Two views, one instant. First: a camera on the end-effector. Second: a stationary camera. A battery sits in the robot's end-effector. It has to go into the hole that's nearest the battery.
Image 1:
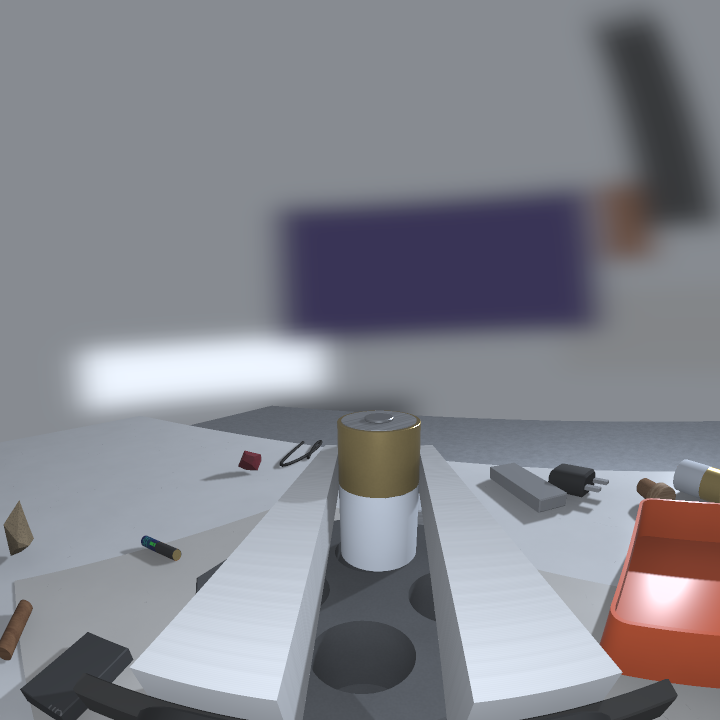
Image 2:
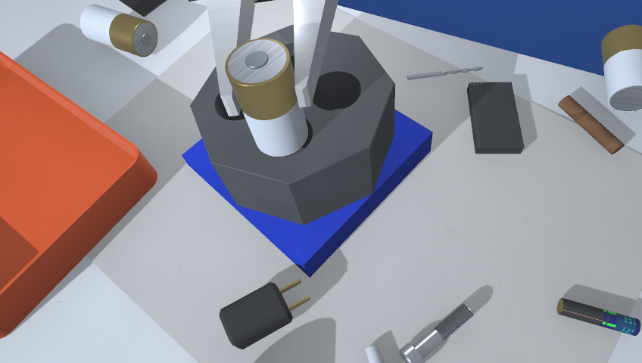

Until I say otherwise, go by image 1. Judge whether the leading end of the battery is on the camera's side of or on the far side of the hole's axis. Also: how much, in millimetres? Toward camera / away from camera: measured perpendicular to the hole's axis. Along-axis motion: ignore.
Camera's side, 0.1 mm

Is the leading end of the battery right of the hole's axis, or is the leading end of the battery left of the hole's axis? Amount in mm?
Right, 2.5 mm

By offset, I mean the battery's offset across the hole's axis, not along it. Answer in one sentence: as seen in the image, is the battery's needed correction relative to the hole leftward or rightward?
Its needed correction is leftward.

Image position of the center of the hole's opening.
[372, 550]

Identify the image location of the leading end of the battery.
[378, 550]

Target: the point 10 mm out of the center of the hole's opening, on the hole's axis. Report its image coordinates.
[373, 532]

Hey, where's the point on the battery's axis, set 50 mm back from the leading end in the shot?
[379, 446]

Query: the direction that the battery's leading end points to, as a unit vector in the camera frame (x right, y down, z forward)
[0.01, 0.99, 0.12]

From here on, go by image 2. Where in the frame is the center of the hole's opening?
[285, 134]

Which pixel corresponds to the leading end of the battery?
[281, 134]

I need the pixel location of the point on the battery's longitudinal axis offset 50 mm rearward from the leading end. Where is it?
[262, 76]

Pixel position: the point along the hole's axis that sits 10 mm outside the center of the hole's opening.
[282, 124]

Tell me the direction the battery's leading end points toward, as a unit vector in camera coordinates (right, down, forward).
[0.12, 0.51, 0.85]

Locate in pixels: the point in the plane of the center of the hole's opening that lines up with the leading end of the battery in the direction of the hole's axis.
[281, 134]

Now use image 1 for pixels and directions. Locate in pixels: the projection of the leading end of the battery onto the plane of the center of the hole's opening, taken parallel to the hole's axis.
[378, 551]

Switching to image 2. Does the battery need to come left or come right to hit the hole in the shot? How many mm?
Right, 2.4 mm

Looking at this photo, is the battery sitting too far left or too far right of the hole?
It's sitting too far left.
